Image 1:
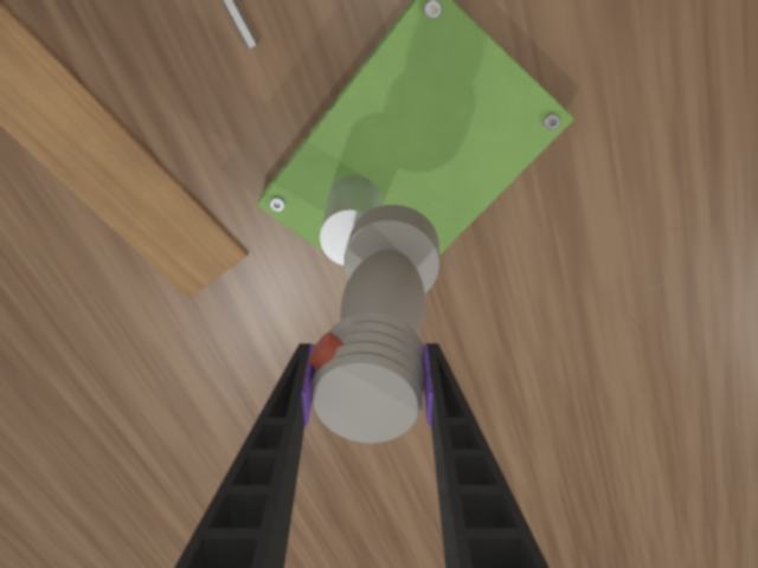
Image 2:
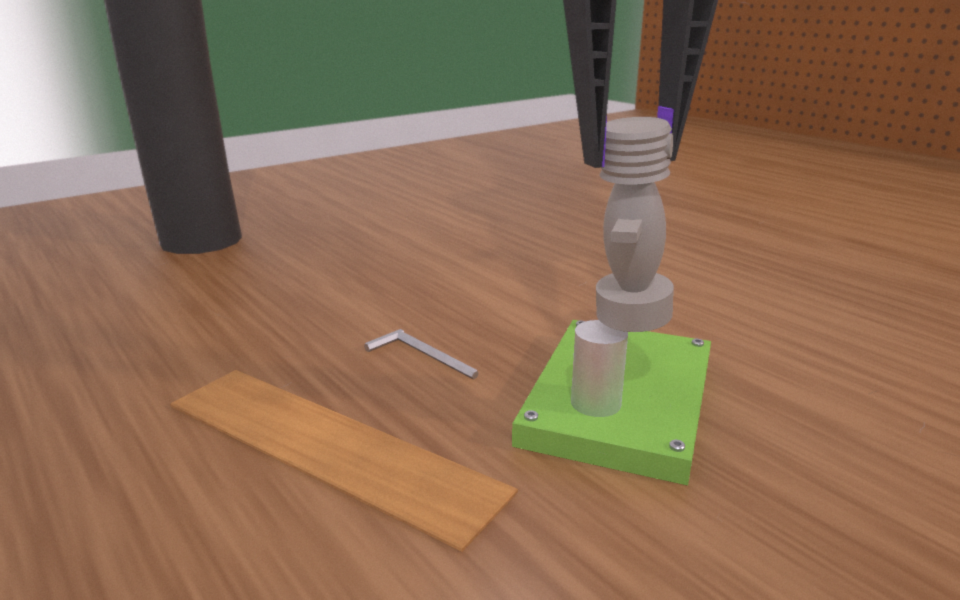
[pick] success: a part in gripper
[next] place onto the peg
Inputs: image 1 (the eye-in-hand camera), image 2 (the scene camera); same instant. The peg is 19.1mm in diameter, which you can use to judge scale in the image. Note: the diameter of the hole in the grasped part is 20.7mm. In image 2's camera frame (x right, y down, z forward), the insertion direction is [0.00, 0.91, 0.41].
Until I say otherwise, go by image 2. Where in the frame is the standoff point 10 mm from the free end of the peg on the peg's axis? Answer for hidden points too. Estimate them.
[603, 306]
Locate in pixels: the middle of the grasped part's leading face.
[634, 313]
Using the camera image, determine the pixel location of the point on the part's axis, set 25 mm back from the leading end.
[634, 251]
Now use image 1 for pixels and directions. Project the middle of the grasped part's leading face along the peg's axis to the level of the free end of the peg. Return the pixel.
[393, 238]
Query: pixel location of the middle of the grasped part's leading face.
[394, 246]
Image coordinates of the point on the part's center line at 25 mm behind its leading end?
[386, 289]
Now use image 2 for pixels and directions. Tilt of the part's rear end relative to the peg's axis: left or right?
Left
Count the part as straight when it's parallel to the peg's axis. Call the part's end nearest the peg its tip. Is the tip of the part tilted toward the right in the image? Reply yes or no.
yes
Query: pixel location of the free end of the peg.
[601, 331]
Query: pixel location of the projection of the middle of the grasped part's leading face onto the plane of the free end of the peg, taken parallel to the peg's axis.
[632, 326]
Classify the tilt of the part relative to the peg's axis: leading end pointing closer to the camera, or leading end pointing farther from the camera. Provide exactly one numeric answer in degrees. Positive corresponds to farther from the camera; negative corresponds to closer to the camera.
+3.9
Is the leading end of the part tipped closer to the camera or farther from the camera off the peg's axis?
Farther
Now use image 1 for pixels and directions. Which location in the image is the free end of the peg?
[351, 238]
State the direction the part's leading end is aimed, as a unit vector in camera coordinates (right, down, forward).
[0.11, -0.51, 0.85]
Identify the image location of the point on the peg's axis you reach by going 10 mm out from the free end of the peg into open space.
[349, 253]
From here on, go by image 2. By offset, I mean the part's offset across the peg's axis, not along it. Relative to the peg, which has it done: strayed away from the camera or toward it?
away
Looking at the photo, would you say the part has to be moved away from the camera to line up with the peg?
No
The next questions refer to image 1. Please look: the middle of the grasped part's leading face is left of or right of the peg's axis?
Right
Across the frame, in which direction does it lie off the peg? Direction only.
right
